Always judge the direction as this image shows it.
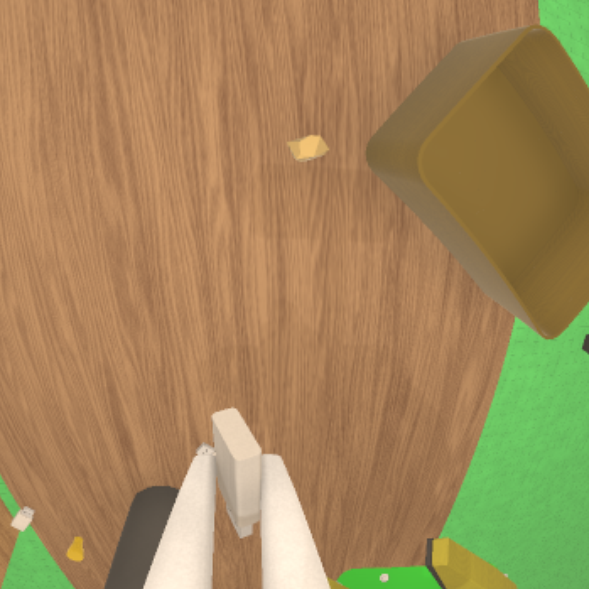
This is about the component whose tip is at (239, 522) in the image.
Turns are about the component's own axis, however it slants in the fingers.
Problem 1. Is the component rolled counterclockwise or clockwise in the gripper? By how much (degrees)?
23 deg counterclockwise
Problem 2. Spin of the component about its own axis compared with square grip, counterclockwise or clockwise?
counterclockwise
